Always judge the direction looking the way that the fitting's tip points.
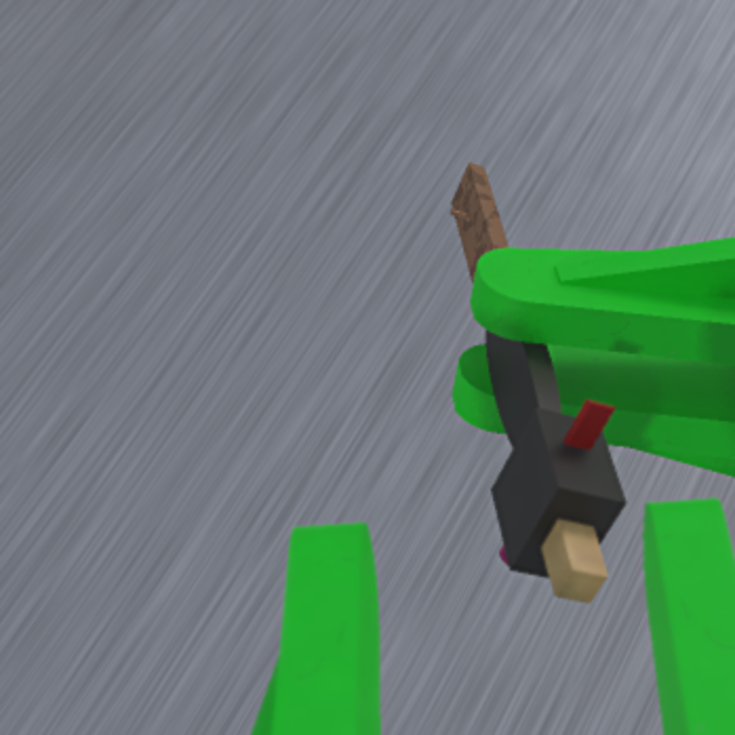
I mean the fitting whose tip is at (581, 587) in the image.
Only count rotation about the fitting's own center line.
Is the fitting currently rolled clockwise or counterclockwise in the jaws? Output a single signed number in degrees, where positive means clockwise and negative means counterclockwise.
-13
